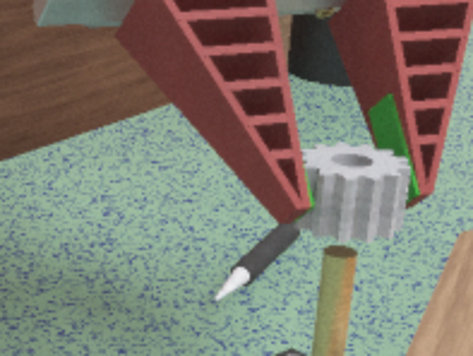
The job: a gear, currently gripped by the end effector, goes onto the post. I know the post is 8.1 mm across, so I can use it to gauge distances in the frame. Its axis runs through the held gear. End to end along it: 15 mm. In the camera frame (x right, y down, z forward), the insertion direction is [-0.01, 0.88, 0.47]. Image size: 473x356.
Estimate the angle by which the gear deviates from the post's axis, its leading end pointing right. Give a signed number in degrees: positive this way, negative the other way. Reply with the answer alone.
0.1
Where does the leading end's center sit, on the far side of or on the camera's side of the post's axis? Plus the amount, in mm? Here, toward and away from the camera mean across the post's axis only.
0.1 mm to the far side
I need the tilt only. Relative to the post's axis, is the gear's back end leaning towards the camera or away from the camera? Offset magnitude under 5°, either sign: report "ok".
ok
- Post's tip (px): (340,251)
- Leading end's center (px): (344,221)
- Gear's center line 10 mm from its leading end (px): (349,181)
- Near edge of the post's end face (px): (339,257)
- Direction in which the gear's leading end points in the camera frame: [-0.01, 0.89, 0.46]
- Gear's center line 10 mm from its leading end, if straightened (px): (349,181)
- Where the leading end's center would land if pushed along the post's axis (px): (340,251)
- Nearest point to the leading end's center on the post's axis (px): (344,221)
